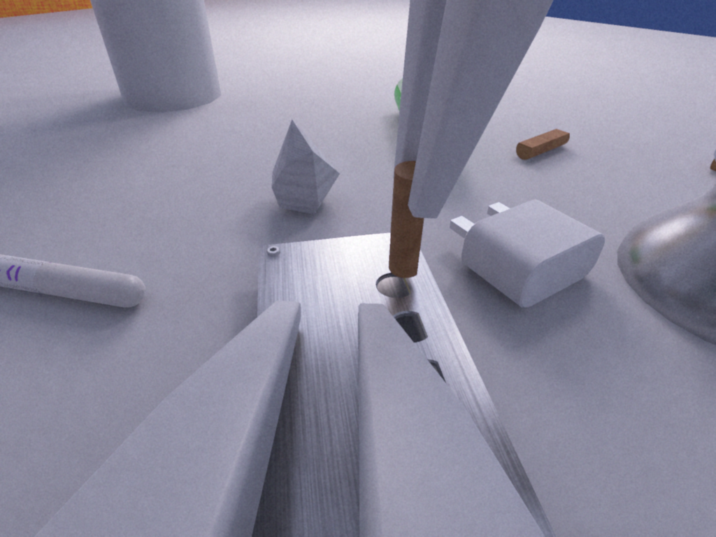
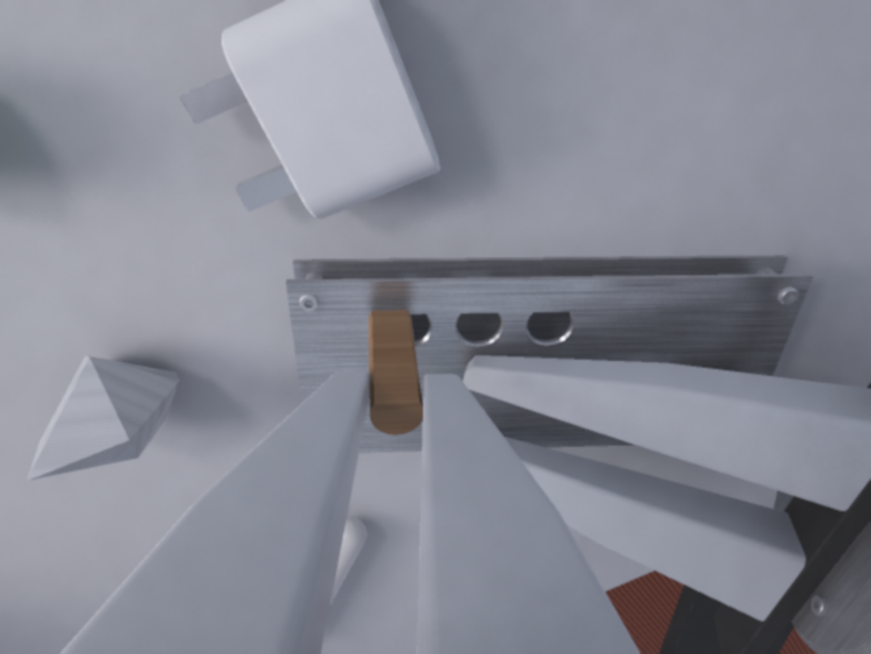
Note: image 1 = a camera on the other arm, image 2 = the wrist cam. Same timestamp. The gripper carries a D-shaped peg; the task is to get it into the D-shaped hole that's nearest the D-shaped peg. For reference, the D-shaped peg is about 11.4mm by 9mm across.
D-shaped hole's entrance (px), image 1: [395, 284]
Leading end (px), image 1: [404, 266]
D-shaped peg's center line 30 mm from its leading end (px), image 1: [411, 192]
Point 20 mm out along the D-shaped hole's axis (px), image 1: [398, 236]
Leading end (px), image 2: [389, 321]
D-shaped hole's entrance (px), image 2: [407, 327]
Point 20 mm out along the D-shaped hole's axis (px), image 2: [408, 371]
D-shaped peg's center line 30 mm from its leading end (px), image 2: [395, 392]
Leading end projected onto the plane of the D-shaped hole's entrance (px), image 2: [389, 314]
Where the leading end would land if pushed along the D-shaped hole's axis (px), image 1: [404, 274]
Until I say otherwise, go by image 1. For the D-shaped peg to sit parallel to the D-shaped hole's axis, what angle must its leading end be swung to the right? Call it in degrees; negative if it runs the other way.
1
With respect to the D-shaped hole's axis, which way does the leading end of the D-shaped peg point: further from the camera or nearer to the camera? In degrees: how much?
Further, 3°
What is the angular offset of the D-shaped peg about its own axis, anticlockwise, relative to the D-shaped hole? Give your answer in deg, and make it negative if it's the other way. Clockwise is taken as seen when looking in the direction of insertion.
-1
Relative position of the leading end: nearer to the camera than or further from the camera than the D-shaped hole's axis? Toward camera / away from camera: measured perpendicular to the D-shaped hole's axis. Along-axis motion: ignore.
Further
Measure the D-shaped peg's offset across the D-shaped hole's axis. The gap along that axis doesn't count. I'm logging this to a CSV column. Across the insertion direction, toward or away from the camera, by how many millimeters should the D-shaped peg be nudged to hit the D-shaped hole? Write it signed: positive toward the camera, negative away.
5.7
